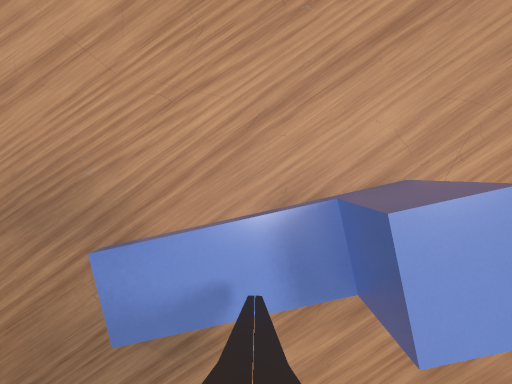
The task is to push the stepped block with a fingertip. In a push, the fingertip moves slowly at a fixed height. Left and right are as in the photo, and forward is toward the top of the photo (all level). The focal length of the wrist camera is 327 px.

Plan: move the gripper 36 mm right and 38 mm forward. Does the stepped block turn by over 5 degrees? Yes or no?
Yes

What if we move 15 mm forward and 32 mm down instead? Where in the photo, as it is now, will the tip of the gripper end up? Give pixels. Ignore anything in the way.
(255, 242)

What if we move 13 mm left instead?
(216, 305)

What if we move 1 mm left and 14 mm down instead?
(253, 291)

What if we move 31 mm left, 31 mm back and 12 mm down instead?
(173, 371)

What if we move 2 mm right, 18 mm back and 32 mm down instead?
(260, 317)

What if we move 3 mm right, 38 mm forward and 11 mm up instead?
(265, 195)
